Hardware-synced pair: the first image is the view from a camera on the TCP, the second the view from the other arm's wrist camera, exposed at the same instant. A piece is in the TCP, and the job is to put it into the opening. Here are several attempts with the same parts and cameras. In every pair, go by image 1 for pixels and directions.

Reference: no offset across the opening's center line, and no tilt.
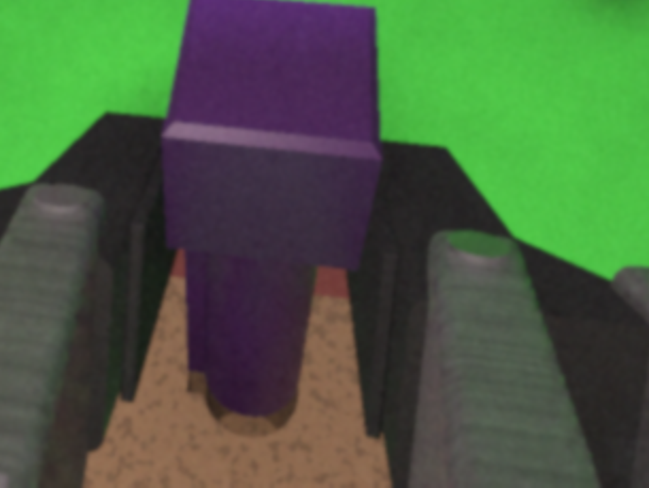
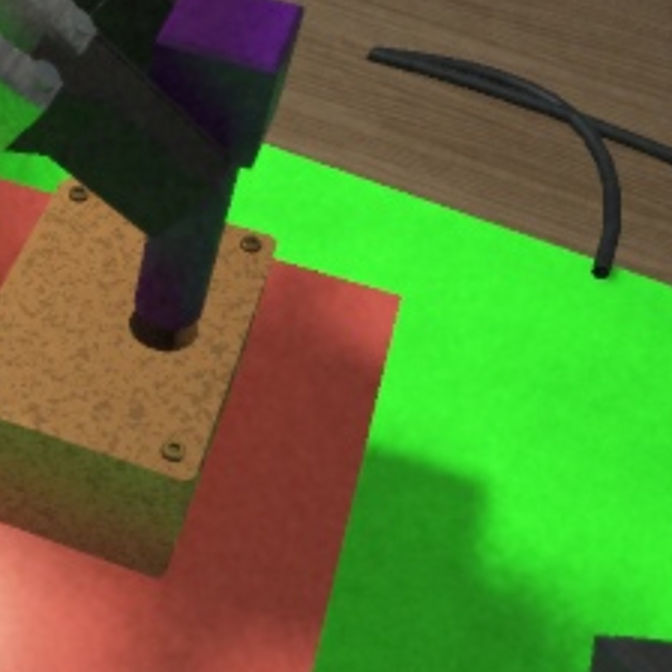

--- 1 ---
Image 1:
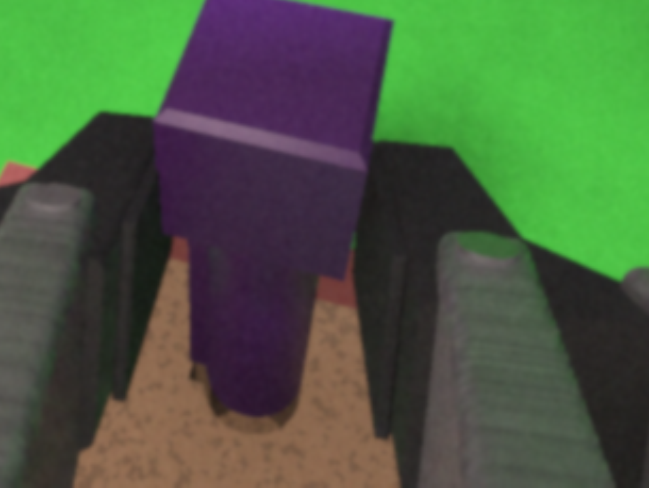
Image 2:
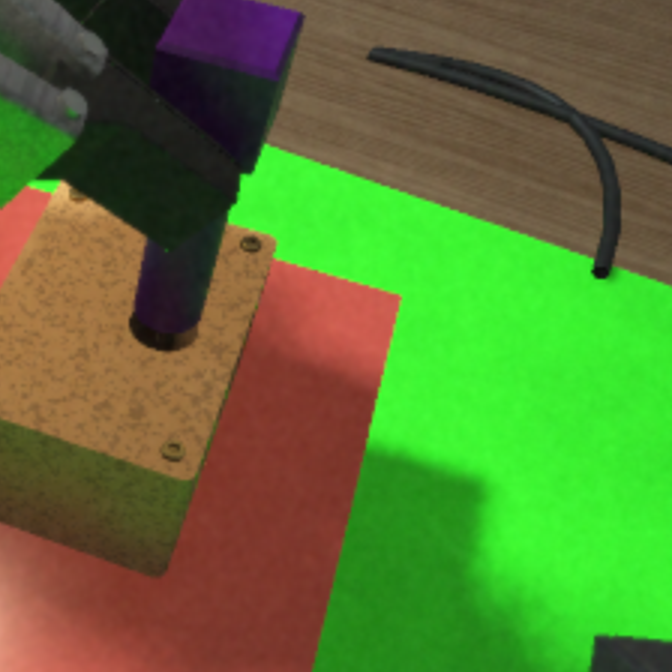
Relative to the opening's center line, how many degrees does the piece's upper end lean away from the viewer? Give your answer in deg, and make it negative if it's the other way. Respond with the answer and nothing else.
0

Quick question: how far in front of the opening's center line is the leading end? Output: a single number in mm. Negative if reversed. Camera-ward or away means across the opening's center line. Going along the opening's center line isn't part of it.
0.0

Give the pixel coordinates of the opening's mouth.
x=252, y=384

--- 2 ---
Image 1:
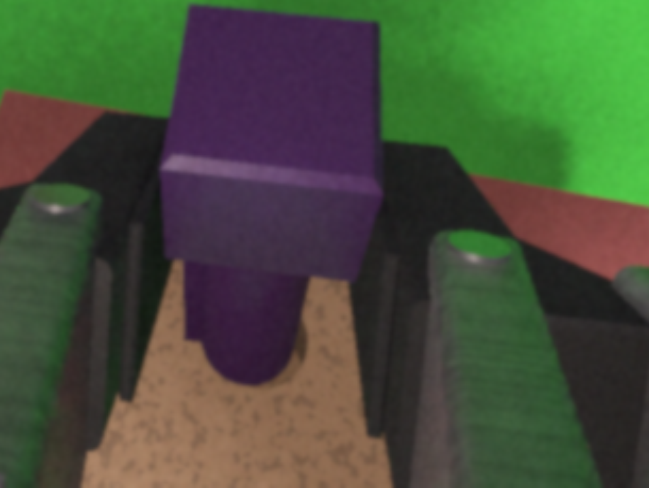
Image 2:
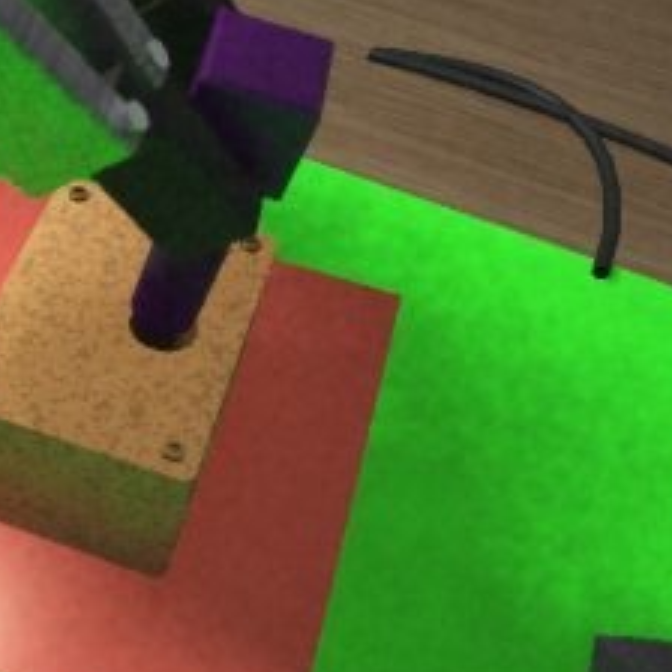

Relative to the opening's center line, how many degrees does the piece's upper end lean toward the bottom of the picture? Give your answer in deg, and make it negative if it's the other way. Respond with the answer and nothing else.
-6

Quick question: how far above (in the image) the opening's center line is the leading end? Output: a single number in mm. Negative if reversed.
-0.6

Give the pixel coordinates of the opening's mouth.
x=260, y=338
